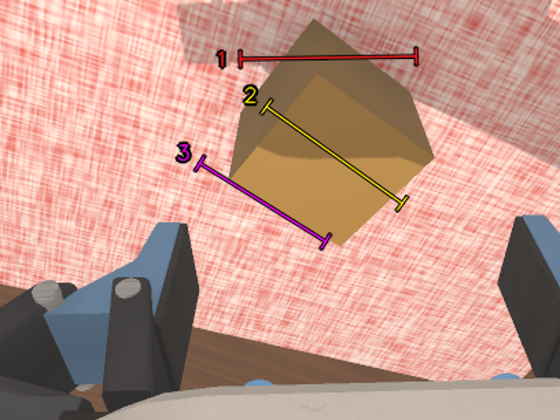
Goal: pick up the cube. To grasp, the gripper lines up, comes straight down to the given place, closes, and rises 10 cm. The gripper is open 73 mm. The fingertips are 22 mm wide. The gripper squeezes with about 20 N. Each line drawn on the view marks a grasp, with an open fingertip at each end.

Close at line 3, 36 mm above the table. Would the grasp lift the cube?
No
